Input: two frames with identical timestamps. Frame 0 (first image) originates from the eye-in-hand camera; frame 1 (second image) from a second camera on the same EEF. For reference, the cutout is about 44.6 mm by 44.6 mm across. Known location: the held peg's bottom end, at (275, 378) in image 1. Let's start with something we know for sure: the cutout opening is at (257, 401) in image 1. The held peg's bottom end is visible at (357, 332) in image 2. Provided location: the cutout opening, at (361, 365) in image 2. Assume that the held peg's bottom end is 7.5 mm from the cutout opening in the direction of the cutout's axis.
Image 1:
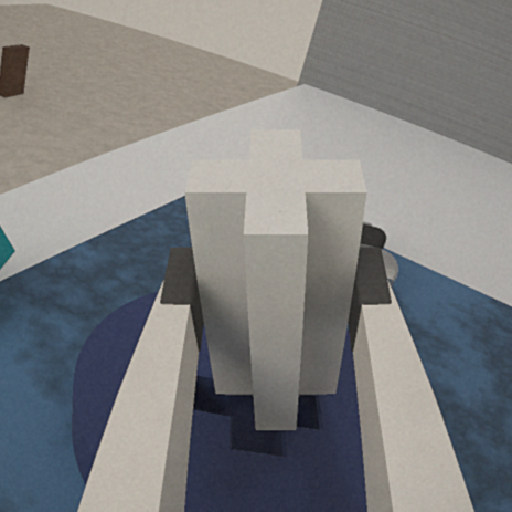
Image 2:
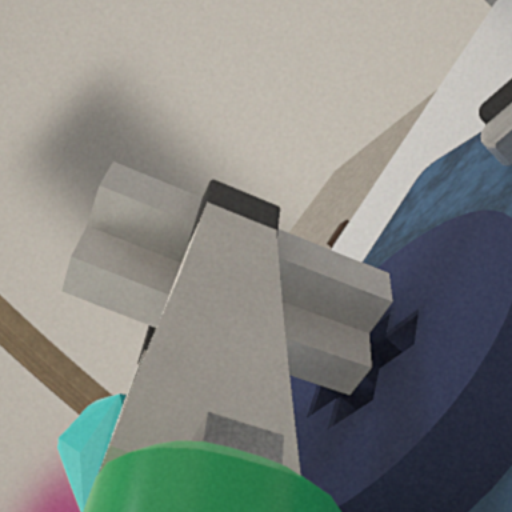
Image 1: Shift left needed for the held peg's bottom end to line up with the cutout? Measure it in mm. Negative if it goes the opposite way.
3.1

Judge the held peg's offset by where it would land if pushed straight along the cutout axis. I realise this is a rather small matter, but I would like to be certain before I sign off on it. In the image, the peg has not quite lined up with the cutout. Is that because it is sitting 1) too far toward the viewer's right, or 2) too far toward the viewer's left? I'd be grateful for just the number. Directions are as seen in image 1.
1

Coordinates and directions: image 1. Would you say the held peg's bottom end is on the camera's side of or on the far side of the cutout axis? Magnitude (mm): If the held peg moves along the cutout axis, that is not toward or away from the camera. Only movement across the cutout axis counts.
far side, 6.3 mm

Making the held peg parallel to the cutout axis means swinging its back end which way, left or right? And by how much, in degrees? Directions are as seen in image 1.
right, 11°
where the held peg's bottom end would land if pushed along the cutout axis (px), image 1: (270, 392)

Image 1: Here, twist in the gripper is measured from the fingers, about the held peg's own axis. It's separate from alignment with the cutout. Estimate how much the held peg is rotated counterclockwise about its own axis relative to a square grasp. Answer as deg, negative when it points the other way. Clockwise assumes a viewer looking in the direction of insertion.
0

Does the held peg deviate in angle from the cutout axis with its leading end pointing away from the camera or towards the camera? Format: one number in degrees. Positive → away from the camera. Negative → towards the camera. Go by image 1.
18
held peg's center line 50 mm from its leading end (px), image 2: (205, 275)
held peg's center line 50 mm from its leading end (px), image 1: (275, 282)
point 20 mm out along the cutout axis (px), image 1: (272, 360)
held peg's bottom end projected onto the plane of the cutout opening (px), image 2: (374, 347)
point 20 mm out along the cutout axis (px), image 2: (314, 324)

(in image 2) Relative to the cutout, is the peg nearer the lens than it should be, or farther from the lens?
Farther

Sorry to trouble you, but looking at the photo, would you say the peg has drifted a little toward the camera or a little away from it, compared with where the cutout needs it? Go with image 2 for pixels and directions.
away
